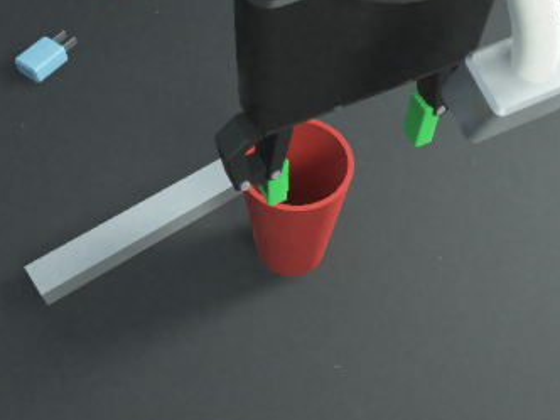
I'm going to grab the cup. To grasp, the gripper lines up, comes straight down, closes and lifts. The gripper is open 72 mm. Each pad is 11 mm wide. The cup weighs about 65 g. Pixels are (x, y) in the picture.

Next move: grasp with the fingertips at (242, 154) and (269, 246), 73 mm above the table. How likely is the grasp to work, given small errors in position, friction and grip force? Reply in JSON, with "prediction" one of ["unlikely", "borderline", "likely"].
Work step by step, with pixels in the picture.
Way in: clear.
The fingers overlap it by 31 mm from their tips.
They meet a corner or a slope.
That's too steep for friction to hold.
Answer: {"prediction": "unlikely"}
